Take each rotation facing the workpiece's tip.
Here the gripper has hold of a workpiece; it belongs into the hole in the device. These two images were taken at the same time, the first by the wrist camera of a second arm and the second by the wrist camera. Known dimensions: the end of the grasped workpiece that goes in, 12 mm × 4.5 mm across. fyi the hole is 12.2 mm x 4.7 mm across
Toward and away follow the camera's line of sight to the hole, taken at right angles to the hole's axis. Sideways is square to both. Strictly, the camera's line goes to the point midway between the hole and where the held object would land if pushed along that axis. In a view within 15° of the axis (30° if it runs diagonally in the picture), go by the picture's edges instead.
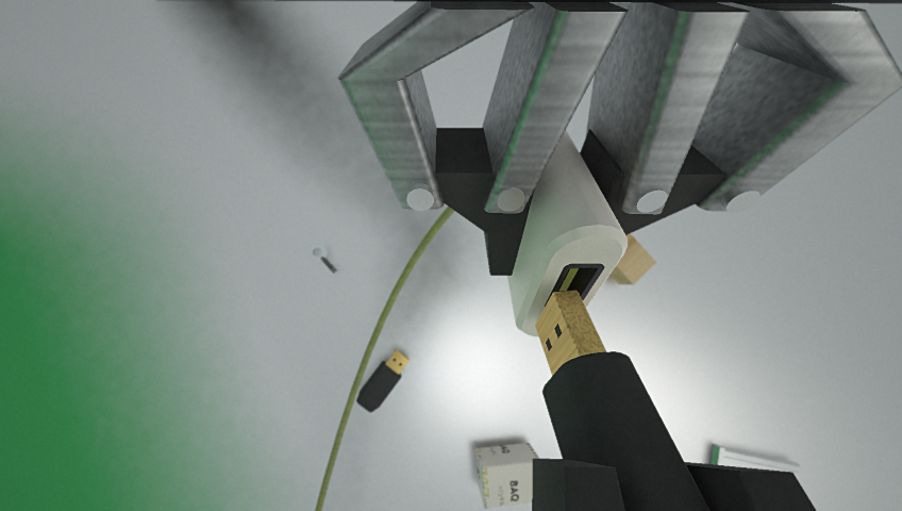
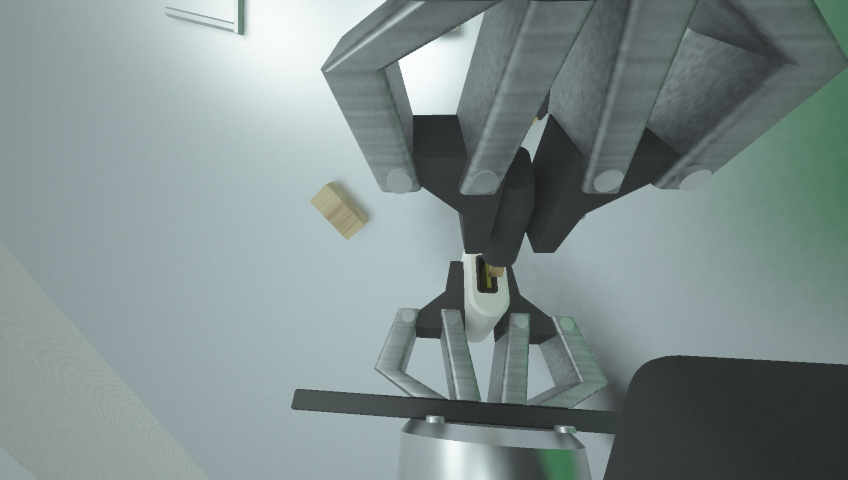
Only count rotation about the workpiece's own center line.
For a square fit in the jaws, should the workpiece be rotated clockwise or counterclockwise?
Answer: Clockwise
